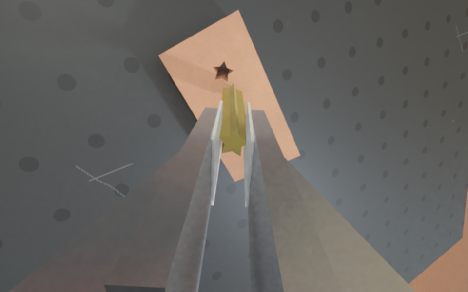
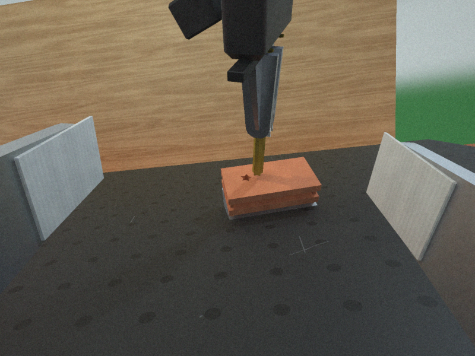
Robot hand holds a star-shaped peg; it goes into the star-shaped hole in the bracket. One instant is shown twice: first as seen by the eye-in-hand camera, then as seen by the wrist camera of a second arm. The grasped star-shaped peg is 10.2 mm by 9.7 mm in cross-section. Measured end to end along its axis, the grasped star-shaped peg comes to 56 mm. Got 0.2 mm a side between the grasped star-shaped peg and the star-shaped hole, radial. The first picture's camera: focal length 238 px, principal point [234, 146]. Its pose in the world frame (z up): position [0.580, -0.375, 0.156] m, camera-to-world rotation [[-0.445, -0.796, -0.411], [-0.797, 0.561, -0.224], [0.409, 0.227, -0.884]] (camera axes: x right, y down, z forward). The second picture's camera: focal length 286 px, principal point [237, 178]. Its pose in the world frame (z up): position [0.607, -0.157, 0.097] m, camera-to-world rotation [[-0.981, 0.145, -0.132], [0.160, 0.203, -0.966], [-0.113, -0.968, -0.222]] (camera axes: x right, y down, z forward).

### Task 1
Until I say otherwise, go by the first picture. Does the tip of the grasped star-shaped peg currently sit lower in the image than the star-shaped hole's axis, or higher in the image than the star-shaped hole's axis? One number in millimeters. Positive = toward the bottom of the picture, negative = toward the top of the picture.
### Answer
+9.8
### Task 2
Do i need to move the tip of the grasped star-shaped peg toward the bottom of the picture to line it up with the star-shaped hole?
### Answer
No
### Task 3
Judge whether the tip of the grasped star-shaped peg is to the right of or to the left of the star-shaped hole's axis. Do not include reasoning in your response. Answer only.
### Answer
Right
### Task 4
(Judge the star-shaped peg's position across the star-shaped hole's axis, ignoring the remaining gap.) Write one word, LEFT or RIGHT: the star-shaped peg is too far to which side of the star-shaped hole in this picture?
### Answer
RIGHT
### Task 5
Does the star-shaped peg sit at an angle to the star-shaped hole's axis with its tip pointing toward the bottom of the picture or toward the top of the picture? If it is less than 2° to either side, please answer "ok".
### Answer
ok
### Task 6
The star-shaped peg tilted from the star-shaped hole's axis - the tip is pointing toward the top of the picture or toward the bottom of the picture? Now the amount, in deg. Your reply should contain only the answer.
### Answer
Up, 1°
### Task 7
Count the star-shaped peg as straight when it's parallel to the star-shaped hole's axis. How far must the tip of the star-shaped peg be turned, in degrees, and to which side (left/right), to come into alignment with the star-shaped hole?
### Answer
2 degrees, right
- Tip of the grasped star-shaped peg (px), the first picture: [231, 92]
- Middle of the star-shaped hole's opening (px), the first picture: [222, 72]
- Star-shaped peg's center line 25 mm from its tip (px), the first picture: [232, 109]
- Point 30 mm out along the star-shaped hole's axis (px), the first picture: [218, 85]
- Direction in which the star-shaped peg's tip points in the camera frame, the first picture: [-0.02, -0.49, 0.87]
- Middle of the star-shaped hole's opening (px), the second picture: [246, 177]
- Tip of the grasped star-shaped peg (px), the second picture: [257, 173]
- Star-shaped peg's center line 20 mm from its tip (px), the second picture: [258, 155]
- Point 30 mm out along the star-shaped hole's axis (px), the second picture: [246, 152]
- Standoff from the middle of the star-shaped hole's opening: 3.9 mm
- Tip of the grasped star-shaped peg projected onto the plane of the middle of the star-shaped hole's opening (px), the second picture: [257, 176]
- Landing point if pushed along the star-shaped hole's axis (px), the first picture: [231, 90]
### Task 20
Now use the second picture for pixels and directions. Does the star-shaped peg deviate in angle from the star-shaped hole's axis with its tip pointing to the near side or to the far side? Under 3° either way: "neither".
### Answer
neither
